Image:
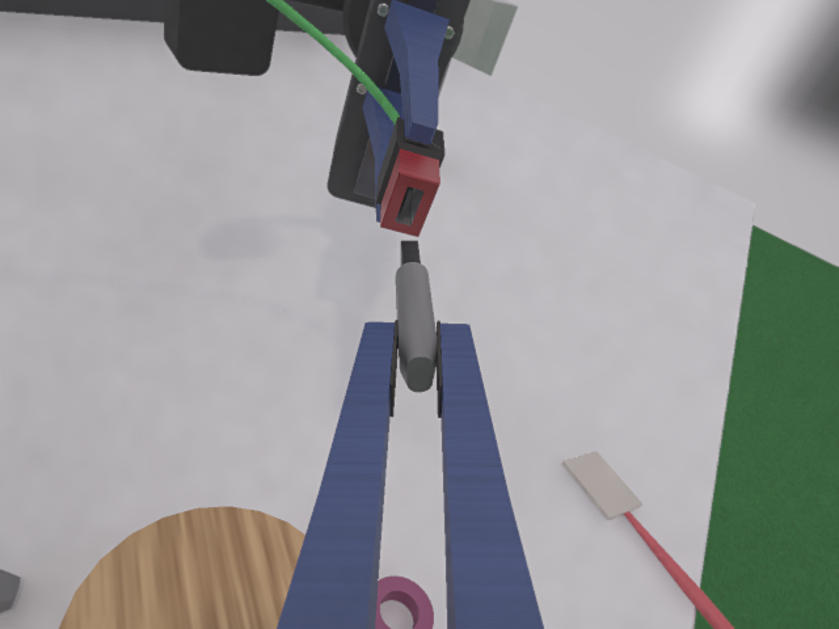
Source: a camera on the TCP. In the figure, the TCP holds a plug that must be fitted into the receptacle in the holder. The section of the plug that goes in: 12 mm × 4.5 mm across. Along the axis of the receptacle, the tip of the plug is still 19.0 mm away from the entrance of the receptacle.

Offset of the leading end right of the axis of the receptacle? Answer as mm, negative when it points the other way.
0

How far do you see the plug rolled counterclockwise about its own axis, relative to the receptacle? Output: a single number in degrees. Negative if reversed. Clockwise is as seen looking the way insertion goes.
+17.2

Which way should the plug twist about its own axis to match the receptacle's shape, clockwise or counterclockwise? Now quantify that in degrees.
17.2 degrees clockwise

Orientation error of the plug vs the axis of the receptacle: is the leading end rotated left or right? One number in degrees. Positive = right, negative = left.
-3.0

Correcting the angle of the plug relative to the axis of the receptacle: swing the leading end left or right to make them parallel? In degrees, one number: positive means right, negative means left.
+3.0

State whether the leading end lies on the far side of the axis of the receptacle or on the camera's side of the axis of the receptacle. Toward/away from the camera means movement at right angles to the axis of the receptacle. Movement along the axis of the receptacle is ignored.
Far side

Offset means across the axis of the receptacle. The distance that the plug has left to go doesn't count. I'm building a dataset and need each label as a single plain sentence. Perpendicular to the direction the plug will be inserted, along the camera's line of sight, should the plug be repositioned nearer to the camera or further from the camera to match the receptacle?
It should be repositioned nearer to the camera.

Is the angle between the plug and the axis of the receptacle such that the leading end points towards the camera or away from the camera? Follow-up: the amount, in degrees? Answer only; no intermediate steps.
4.9 degrees away

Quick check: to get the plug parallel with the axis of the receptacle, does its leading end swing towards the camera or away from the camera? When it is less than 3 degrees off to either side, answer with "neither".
Towards
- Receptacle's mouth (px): (409, 206)
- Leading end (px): (409, 259)
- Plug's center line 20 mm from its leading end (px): (413, 306)
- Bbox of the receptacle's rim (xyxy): [394, 186, 424, 226]
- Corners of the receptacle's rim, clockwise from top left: (407, 186), (424, 191), (411, 226), (394, 221)
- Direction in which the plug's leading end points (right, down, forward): [-0.07, -0.61, 0.79]
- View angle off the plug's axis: 33.8 degrees
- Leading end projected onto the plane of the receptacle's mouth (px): (409, 217)
